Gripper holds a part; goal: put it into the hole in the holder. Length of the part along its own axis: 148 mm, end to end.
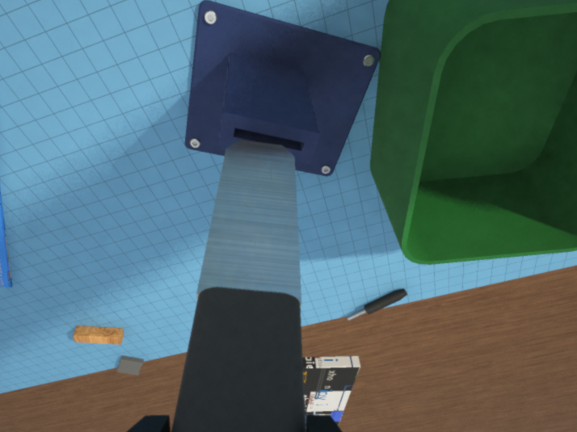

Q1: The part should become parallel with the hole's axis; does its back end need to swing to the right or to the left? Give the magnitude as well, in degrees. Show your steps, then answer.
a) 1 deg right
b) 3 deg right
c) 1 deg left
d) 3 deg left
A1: Tip at (261, 143)
50 mm back along its center line: (254, 231)
If it were straight, that would be at (264, 233)
The difference has a component of 10.0 px to the left
At about 3.59 px/mm, that's 10.0 / 3.59 = 2.8 mm
Its back end leans asin(2.8 / 50) = 3° that way, so its tip points to the right
Final answer: b
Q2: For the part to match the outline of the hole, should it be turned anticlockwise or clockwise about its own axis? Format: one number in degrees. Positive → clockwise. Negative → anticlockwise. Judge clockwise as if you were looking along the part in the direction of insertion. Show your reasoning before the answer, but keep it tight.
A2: Across its tip, its midline runs from (240, 140) to (282, 146)
Matched to the hole, that would run from (240, 138) to (281, 148)
So it's rolled about 7° anticlockwise
Final answer: 7
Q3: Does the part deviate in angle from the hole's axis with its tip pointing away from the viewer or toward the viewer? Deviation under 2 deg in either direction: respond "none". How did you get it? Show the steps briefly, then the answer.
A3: Tip at (261, 143)
50 mm back along its center line: (254, 231)
If it were straight, that would be at (264, 233)
The difference has a component of 2.5 px toward the viewer
At about 2.7 px/mm, that's 2.5 / 2.7 = 0.9 mm
Its back end leans asin(0.9 / 50) = 1° that way, so its tip points away from the viewer
Final answer: none
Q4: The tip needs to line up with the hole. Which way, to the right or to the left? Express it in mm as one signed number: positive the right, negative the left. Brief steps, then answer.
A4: Tip at (261, 143), hole at (269, 139)
Gap along the axis ≈ 1.2 mm
Pushed straight in, it lands at (261, 141)
Its miss has a component of 8.1 px to the left
Scale that way ≈ 2.7 px/mm
Offset = 8.1 / 2.7 = 3.0 mm
Final answer: 3.0
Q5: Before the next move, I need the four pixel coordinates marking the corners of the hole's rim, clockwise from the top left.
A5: (234, 127), (304, 142), (301, 151), (233, 136)
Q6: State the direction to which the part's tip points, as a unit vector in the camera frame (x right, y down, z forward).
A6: [0.00, -0.69, 0.72]
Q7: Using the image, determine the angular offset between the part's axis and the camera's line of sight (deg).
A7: 28
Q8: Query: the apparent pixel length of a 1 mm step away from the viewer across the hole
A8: 2.5
